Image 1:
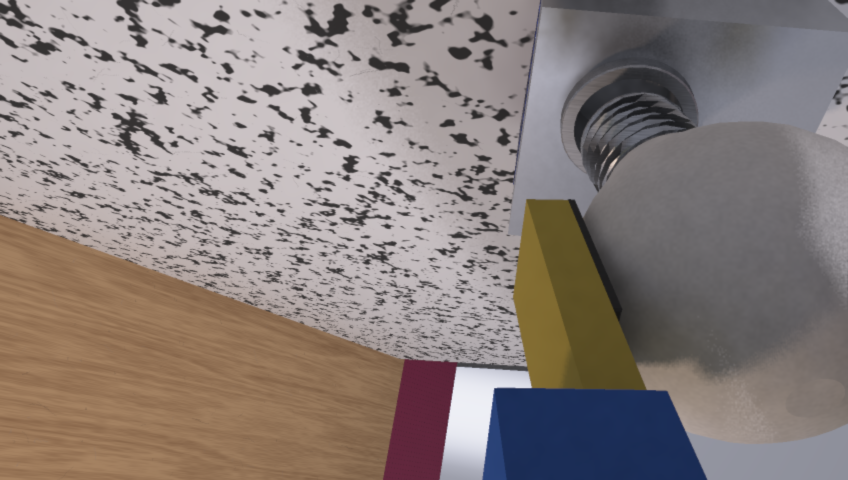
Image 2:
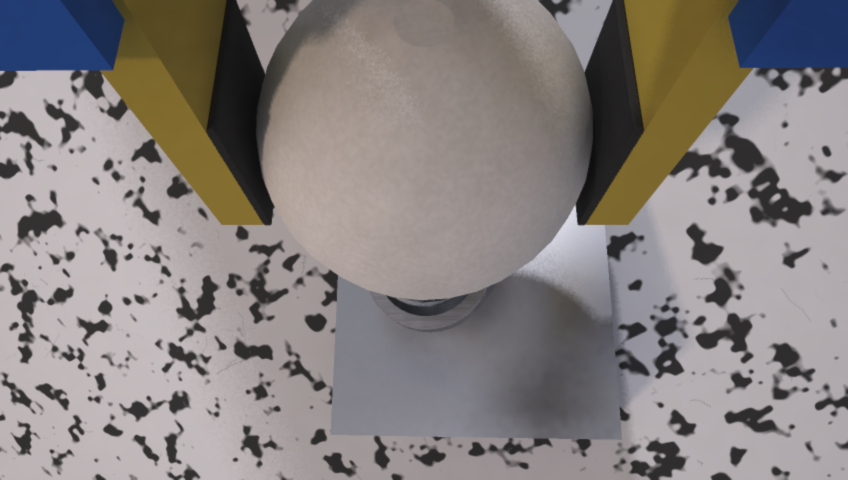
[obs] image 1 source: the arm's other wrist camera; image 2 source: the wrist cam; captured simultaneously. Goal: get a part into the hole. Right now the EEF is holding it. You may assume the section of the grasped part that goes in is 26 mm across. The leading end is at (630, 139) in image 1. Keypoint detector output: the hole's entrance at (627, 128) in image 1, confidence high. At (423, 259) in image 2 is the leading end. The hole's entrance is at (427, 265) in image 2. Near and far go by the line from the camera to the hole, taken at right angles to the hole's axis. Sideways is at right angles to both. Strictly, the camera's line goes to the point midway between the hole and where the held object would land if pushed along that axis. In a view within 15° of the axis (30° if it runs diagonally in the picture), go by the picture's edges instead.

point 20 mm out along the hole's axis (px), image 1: (634, 169)
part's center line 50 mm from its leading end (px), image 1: (712, 255)
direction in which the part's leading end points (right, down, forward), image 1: [0.01, -0.56, 0.83]
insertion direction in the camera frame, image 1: [0.19, -0.62, 0.76]
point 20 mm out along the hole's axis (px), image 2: (411, 244)
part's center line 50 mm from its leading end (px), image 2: (424, 159)
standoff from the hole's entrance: 0.006 m
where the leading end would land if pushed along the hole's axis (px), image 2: (428, 264)
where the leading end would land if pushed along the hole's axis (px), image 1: (628, 128)
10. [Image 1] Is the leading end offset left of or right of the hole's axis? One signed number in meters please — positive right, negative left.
0.000
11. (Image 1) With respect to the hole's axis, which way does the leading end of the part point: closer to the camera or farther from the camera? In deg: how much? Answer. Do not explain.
farther, 1.2 degrees
